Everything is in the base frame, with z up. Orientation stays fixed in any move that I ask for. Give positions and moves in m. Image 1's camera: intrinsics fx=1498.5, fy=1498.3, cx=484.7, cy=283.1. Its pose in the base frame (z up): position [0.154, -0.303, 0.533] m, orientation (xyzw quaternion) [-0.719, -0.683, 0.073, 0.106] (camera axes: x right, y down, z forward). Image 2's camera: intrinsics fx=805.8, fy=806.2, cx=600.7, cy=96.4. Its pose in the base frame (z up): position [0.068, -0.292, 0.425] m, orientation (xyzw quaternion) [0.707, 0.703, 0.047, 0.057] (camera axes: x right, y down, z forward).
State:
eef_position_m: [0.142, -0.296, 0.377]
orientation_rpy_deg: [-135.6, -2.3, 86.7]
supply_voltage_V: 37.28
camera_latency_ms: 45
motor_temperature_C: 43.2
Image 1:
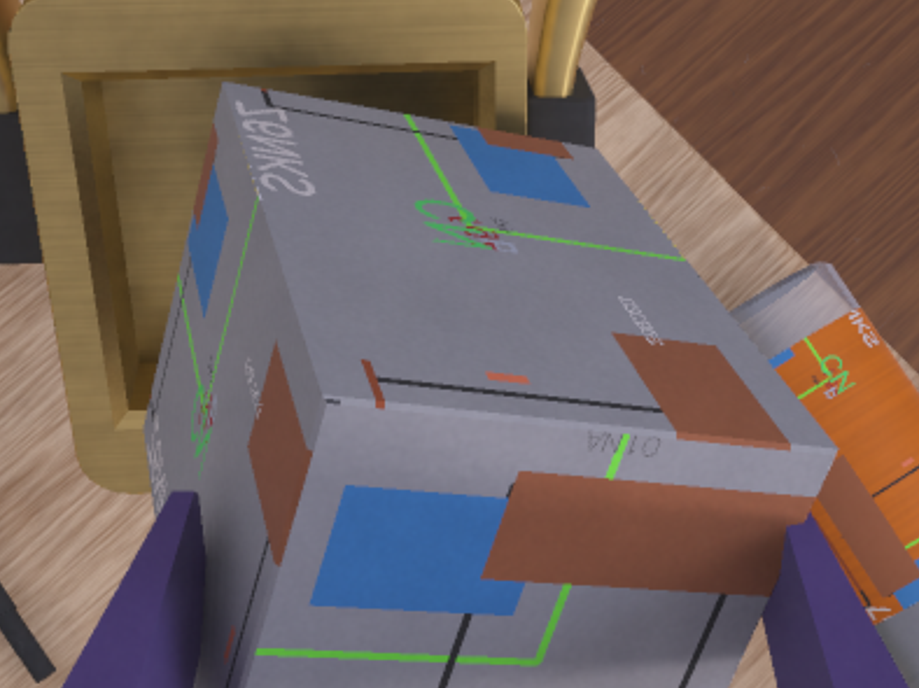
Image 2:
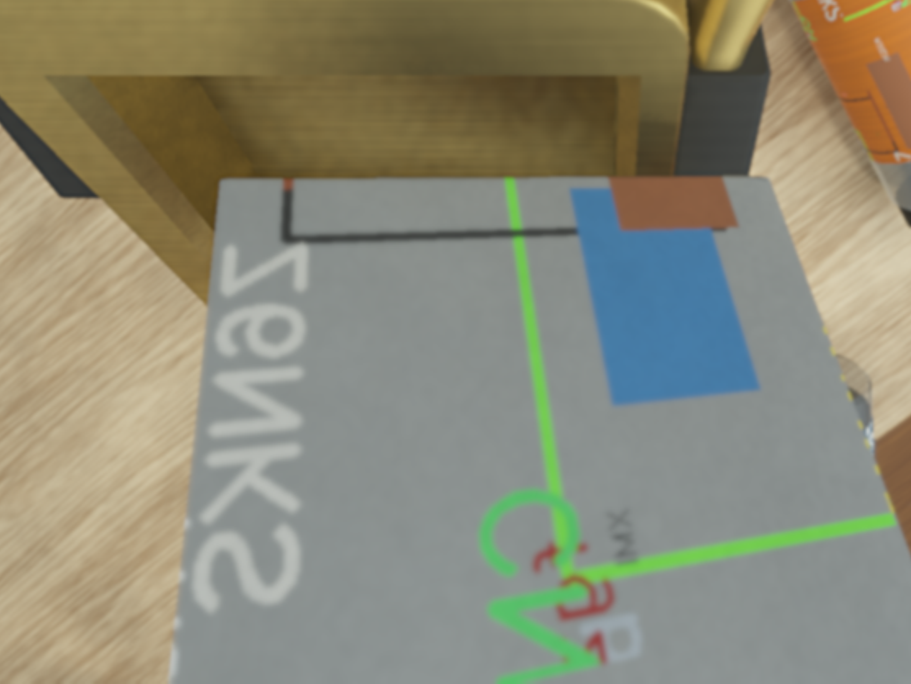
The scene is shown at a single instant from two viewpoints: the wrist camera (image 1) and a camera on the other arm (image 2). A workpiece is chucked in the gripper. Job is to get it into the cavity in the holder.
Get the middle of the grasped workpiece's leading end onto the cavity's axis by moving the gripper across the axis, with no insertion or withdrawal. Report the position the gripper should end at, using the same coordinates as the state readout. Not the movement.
[0.142, -0.306, 0.377]
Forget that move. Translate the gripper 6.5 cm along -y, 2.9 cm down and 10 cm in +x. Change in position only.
[0.100, -0.065, -0.029]
